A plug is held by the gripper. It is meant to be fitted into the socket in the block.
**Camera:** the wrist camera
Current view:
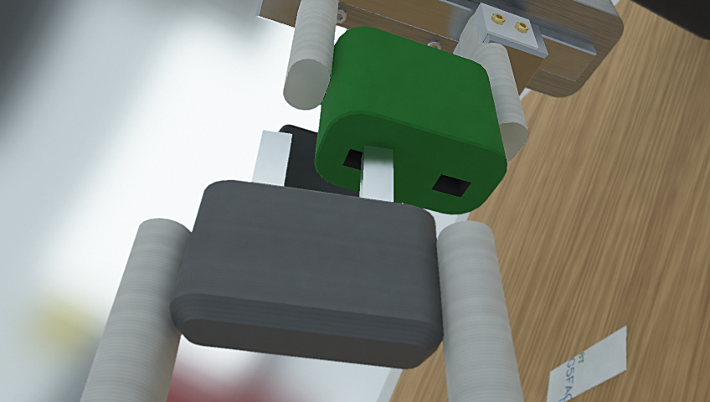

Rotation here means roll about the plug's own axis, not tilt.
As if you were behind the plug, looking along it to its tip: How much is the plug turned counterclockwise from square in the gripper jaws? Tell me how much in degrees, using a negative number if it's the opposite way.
-10
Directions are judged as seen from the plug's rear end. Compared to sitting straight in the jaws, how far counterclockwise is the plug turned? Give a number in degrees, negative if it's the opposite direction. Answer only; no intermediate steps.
-10
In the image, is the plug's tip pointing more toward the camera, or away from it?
away
